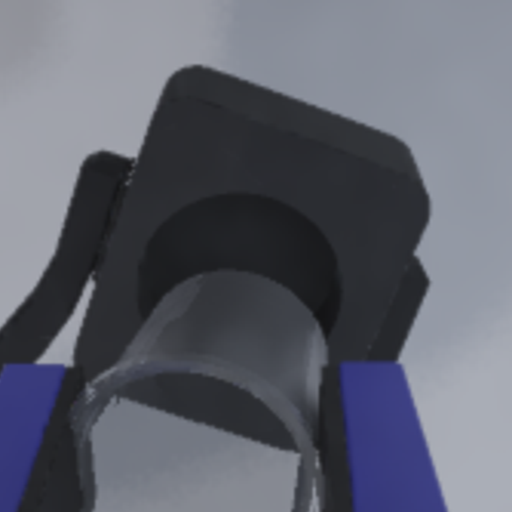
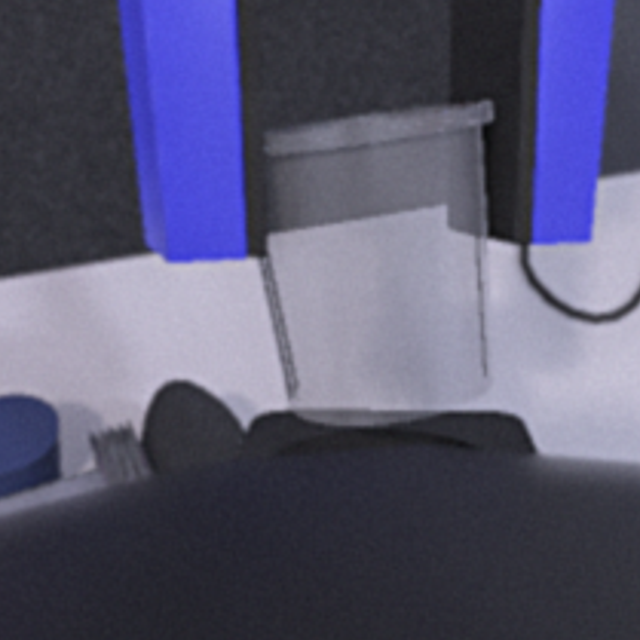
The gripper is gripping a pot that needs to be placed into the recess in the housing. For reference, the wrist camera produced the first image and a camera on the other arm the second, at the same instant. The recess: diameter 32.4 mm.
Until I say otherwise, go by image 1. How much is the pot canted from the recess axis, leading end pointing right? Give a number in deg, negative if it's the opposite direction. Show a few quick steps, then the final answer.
Leading end at [235, 356]
30 mm back along its center line: [194, 464]
If it were straight, that would be at [227, 469]
The difference has a component of 33.7 px left
At about 8.06 px/mm, that's 33.7 / 8.06 = 4.2 mm
Its tail end leans asin(4.2 / 30) = 8° that way, so its leading end points right
Answer: 8
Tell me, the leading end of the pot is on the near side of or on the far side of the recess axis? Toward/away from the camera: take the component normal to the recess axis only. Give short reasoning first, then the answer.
Image 1: leading end at [235, 356], recess at [238, 291]
Image 2: leading end at [391, 387], recess at [381, 465]
Let g be the gap along the axis, d the offset away from image 1's camera, and s the offset to the right in image 1
s ≈ 0.1 mm
In image 1 it looks 9.6 mm out along the axis: 0.41 g + 0.91 d = 9.6
In image 2 it looks 10.2 mm out along the axis: 0.94 g - 0.34 d + 0.1 s = 10.2
Solving: g = 12.6 mm, d = 4.9 mm
Answer: far side
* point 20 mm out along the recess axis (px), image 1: [234, 350]
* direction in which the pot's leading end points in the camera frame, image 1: [0.13, -0.46, 0.88]
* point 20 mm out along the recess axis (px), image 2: [381, 325]
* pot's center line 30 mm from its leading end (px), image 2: [359, 157]
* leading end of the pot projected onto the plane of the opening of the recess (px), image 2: [391, 477]
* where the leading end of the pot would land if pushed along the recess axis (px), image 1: [237, 319]
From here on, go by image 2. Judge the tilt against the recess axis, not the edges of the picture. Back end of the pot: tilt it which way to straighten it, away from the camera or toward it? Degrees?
Away from the camera, 2°
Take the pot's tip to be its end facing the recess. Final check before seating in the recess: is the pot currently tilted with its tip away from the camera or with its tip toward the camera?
It is tilted with its tip 2° away from the camera.
